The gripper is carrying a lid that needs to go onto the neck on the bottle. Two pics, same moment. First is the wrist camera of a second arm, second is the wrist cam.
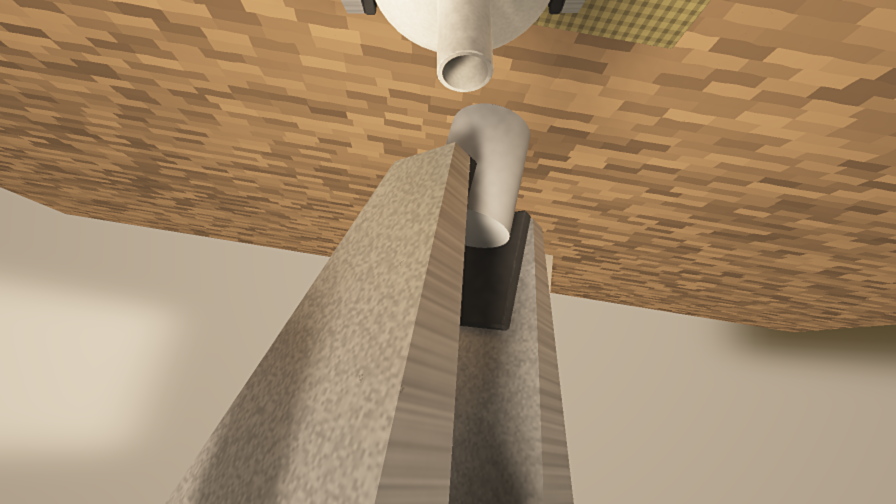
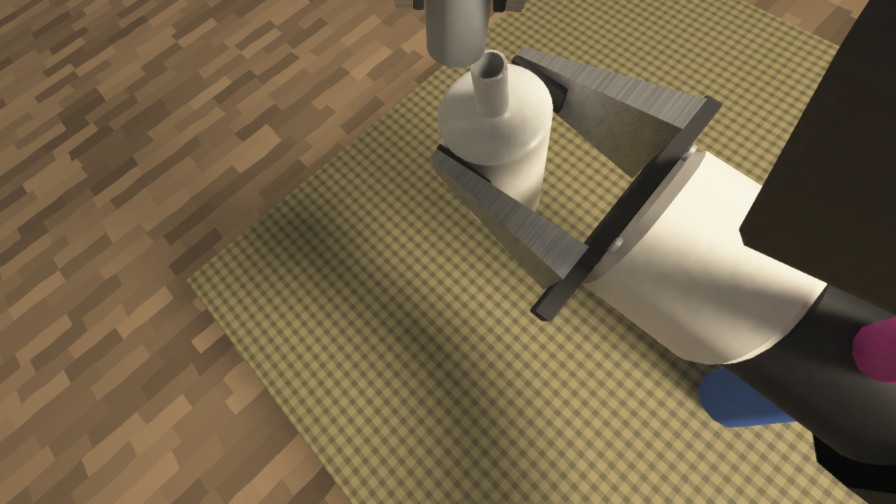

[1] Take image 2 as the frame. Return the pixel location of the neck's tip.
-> [488, 65]

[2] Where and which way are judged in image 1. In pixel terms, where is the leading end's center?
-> [490, 131]

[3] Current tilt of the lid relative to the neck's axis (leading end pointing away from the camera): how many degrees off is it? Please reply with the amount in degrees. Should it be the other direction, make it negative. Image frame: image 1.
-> 5

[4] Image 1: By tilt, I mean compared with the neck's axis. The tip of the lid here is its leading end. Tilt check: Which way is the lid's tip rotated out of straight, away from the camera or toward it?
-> The tip is rotated 5° away from the camera.

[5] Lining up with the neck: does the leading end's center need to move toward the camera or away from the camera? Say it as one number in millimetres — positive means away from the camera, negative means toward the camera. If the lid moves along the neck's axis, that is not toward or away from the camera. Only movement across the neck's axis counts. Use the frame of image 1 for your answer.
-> -6.5

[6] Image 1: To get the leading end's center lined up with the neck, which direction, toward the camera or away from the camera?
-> toward

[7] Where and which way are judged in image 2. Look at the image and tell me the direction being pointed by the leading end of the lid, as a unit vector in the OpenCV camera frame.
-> [-0.03, 0.37, 0.93]

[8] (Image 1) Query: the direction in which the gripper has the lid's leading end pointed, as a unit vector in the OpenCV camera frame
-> [0.24, -0.91, 0.34]

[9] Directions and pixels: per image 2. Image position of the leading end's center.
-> [455, 46]

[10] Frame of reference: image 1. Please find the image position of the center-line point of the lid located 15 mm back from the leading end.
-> [474, 197]

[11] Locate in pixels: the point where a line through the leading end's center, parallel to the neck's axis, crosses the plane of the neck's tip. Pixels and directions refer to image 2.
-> [460, 68]

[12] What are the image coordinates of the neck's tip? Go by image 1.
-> [465, 73]

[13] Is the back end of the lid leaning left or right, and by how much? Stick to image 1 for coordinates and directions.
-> Left, 14°

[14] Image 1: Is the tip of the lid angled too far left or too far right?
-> Too far right

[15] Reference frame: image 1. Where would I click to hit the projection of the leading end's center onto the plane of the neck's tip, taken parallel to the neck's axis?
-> [489, 95]

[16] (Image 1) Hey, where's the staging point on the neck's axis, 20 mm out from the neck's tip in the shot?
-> [466, 168]

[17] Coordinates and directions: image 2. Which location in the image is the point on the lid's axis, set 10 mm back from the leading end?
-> [457, 10]

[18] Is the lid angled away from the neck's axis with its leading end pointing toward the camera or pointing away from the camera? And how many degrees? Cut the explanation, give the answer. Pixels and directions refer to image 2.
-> 7 degrees toward

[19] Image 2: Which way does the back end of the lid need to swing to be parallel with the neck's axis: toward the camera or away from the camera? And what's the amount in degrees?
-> 7 degrees toward
